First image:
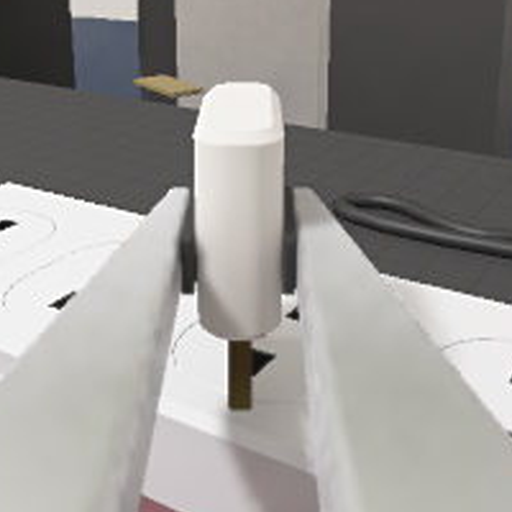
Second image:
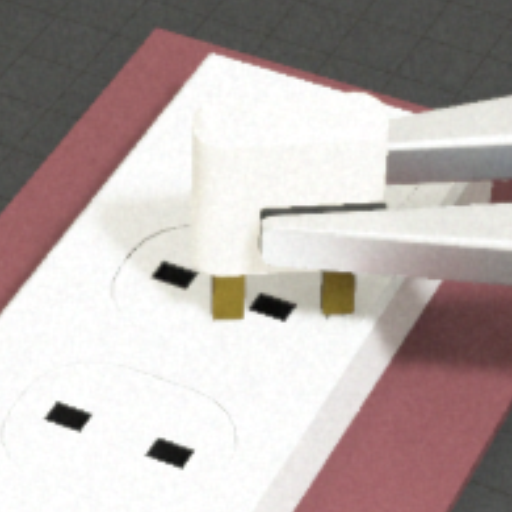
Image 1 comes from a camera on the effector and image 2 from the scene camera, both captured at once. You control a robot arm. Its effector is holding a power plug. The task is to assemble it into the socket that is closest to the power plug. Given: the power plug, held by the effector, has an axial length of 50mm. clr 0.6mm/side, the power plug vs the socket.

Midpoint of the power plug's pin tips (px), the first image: [241, 365]
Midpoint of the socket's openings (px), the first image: [280, 335]
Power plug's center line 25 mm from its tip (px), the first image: [241, 242]
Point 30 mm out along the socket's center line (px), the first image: [282, 194]
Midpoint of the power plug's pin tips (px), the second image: [282, 312]
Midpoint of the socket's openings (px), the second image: [223, 291]
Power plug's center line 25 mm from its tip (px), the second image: [286, 216]
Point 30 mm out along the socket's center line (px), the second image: [225, 175]
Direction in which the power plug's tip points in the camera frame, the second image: [0.03, 0.72, 0.69]
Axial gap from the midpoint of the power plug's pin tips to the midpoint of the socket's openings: 0 mm
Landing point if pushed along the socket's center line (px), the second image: [282, 313]
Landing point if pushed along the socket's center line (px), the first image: [241, 366]
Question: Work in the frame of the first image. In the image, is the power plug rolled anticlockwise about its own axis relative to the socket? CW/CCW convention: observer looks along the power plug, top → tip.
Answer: Yes
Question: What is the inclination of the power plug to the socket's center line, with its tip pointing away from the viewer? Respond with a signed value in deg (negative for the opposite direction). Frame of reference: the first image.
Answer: 0
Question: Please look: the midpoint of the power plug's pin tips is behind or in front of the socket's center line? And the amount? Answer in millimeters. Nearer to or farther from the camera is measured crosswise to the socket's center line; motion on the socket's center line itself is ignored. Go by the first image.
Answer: 11 mm in front
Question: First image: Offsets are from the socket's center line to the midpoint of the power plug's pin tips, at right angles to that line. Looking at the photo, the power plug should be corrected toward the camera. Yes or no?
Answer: No
